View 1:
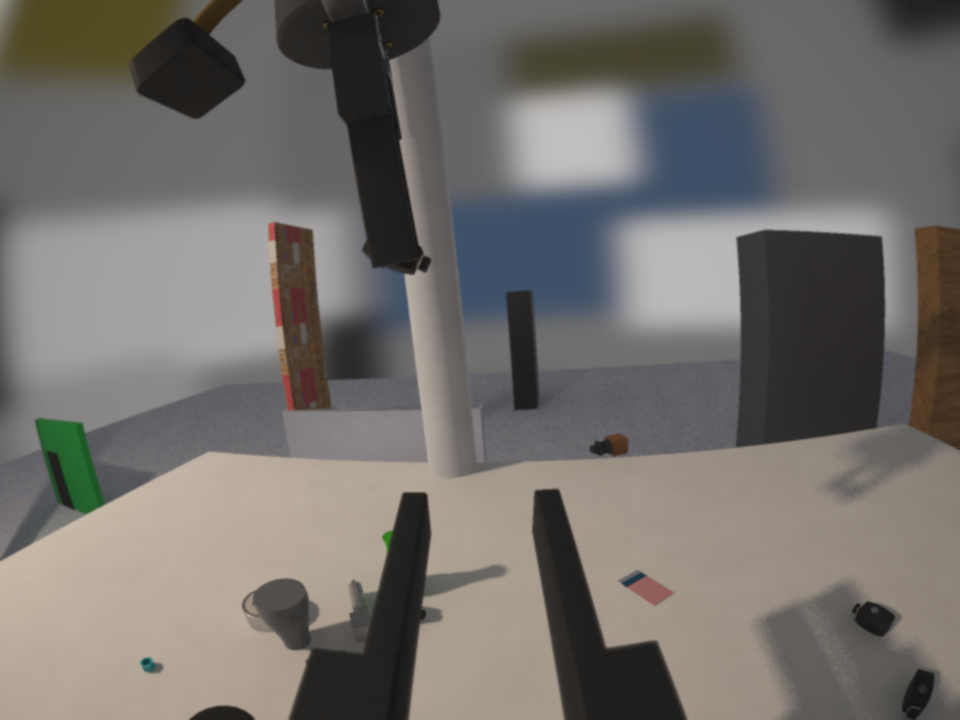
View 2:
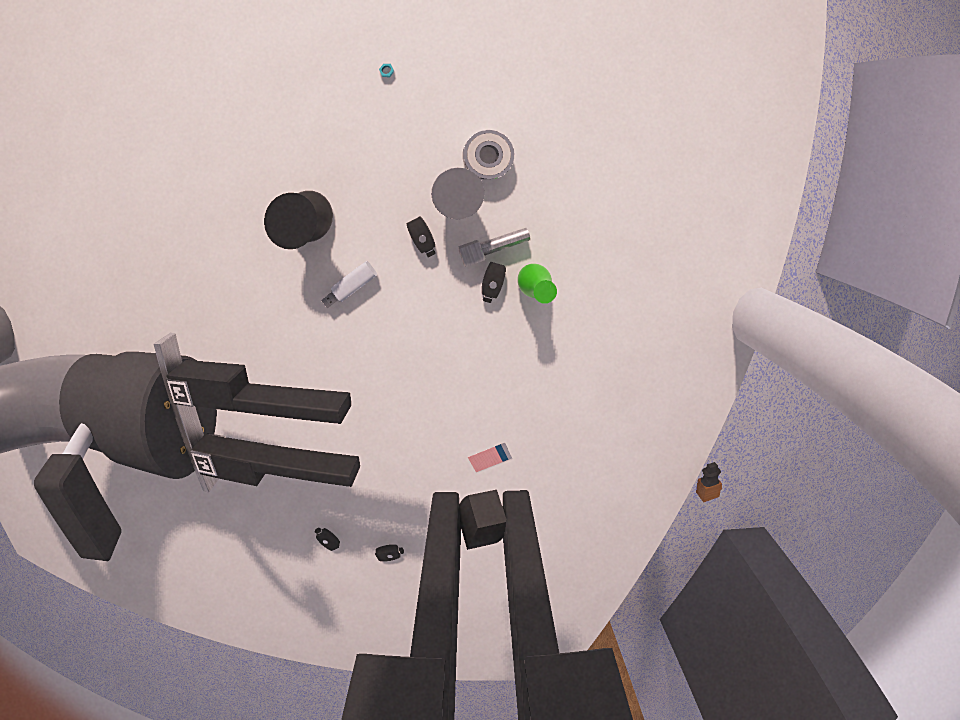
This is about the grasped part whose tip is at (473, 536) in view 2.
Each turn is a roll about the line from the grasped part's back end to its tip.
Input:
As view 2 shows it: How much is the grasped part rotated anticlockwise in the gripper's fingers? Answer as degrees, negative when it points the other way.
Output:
15
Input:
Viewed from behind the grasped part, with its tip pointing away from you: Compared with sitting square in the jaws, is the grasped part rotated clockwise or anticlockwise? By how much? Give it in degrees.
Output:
Anticlockwise, 15°
